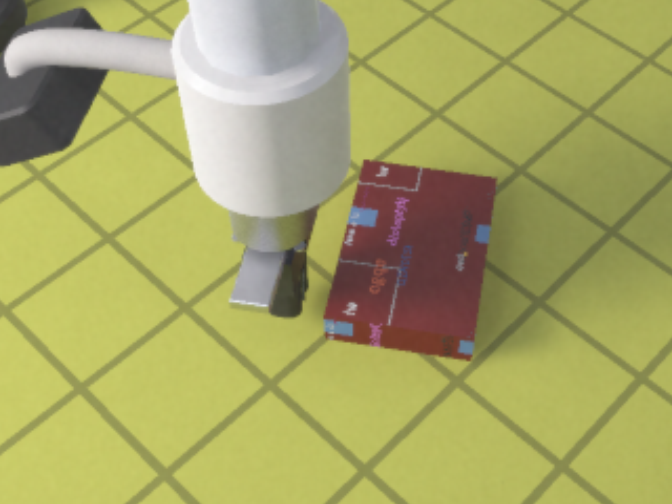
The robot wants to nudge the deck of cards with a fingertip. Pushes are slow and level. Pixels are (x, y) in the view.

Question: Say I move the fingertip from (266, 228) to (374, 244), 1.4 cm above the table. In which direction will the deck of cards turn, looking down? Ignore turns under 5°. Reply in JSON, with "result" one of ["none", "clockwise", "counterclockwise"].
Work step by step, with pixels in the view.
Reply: In the view, it goes mostly right.
The center of mass is at (414, 255). Projected to the push's height, it's at (415, 249).
The push's line passes through the center of mass.
Pushing right, through the center of mass, slides it with almost no turn.
Answer: {"result": "none"}
